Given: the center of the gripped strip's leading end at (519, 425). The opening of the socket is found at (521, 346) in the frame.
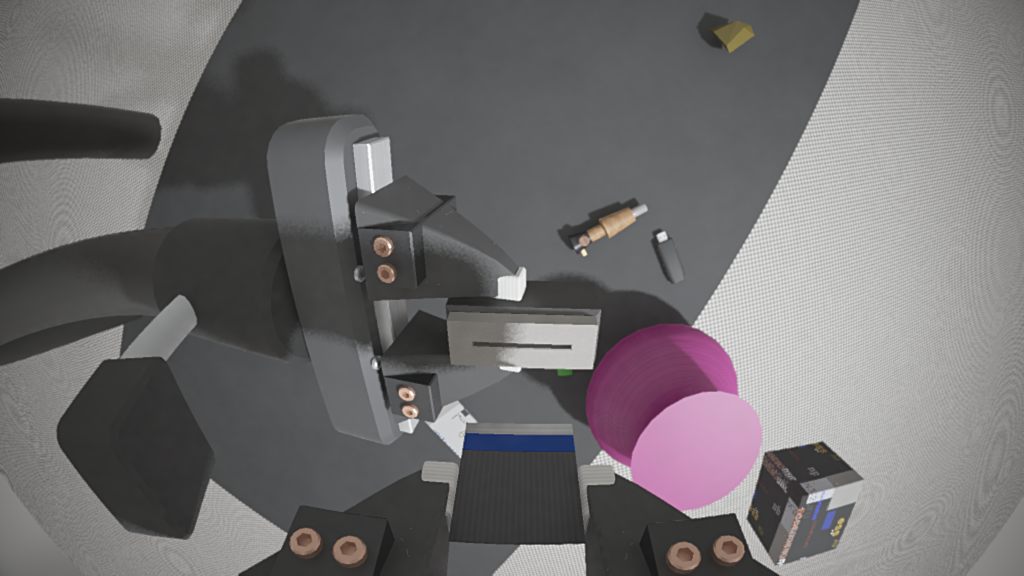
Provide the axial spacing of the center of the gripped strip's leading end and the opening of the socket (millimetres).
21 mm
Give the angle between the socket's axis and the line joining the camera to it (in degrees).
35 degrees
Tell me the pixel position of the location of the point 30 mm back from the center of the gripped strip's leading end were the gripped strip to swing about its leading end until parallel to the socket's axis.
(512, 521)
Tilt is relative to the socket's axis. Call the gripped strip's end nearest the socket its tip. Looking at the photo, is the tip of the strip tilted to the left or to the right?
To the left.
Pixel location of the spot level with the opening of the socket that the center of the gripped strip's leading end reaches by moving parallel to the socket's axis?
(522, 374)
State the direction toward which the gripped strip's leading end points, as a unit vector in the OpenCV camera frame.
[0.01, -0.43, 0.90]
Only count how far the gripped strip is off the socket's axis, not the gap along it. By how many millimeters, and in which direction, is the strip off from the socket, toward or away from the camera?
11 mm away from the camera
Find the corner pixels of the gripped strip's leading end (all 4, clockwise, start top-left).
(467, 422), (571, 424), (570, 426), (467, 424)
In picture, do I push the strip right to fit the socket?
No
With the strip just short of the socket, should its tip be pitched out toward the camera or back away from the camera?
Out toward the camera
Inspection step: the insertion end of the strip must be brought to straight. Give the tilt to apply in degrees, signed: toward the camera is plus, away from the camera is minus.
3°
